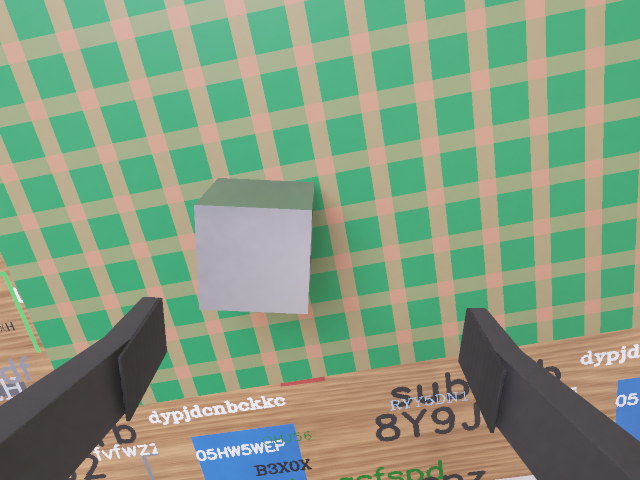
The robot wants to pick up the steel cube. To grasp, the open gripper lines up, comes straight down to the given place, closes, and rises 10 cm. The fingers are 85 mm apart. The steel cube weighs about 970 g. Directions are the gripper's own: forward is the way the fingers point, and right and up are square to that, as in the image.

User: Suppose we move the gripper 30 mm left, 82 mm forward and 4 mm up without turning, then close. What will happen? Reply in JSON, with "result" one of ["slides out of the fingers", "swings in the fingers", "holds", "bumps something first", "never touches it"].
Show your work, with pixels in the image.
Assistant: Open fingertips: [154, 220] and [345, 226]
Their height above the table: 43 mm
Way in: clear.
The fingers overlap it by 7 mm from their tips.
Width at the pads: 49 mm
Once gripped, the pads press on it head-on.
Weight: about 970 g
Center of mass: [260, 241], 16 mm horizontally from the middle of where it's gripped
The pads can hold that.
Answer: {"result": "holds"}
